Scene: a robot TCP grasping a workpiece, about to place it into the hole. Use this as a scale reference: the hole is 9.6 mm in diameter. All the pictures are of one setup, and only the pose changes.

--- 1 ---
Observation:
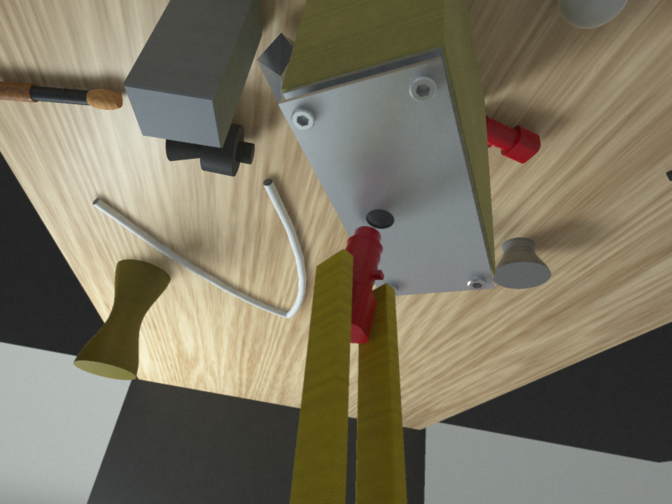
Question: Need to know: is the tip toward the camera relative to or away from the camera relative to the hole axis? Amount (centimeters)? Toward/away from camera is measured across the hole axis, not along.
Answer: 0.33 cm away
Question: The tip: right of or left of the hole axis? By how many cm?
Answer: 0.31 cm left
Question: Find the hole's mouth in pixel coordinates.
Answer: (380,219)
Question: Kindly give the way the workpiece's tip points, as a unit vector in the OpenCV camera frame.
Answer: [0.25, -0.80, 0.55]

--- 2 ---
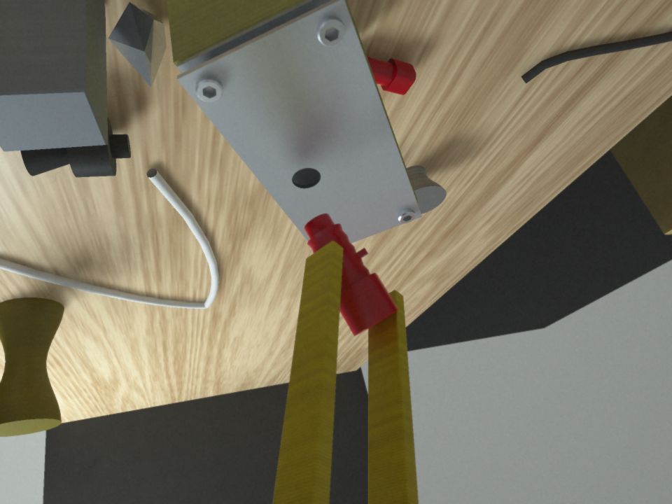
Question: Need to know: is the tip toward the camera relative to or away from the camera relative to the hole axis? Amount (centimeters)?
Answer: 0.38 cm away
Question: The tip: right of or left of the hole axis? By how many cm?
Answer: 0.02 cm right
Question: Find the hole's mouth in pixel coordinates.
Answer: (306,178)
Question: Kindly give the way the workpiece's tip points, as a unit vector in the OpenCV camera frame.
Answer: [-0.50, -0.84, 0.21]

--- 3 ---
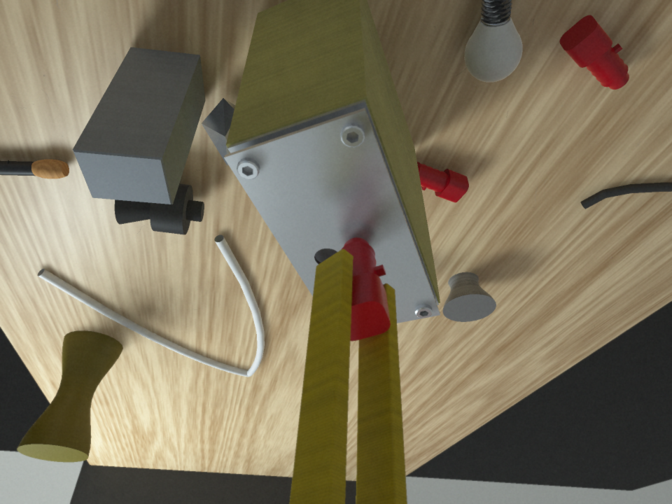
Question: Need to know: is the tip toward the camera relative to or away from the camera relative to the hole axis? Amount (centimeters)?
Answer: 0.66 cm toward
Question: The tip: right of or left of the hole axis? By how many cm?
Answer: 1.00 cm right
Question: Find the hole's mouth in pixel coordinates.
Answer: (327,257)
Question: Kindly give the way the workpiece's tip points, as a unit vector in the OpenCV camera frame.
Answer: [0.00, -0.57, 0.82]
